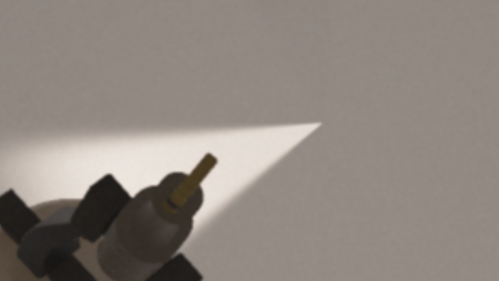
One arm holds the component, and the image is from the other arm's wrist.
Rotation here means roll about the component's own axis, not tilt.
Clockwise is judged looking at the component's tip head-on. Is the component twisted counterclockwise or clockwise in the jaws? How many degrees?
9.7 degrees counterclockwise

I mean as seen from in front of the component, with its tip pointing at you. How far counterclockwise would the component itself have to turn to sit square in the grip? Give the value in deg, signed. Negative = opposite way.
-9.7

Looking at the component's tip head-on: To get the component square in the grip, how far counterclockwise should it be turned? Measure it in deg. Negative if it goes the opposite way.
-9.7

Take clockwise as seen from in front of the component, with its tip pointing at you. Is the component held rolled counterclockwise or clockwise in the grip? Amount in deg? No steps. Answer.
9.7 degrees counterclockwise
